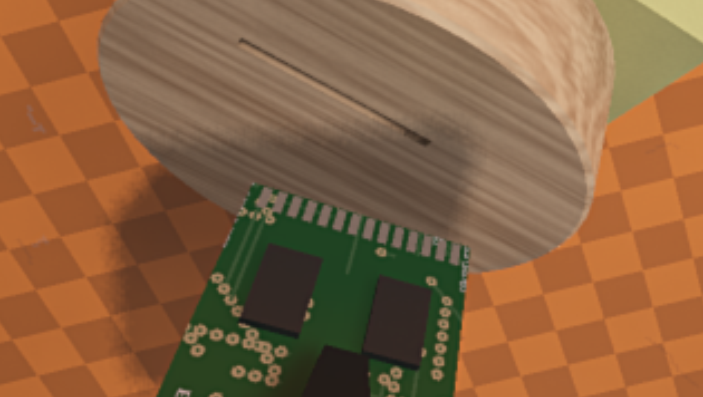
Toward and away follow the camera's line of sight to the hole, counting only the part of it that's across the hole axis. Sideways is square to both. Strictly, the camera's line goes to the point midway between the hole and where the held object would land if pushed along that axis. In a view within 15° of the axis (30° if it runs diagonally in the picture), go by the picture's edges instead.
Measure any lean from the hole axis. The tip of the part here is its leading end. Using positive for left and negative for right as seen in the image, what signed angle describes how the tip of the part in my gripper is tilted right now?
3.6°
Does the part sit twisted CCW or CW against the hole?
It sits twisted 14.1° CCW.
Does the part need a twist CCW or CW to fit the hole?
It needs a 14.1° twist CW.
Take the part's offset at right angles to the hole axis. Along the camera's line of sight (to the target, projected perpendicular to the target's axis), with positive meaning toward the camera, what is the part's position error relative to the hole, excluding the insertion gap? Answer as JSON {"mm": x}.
{"mm": -2.6}
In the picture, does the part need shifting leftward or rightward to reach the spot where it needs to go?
It needs shifting leftward.
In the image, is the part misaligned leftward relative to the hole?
No
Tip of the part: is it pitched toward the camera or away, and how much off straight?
Away, 20.8°
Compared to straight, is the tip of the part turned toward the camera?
No
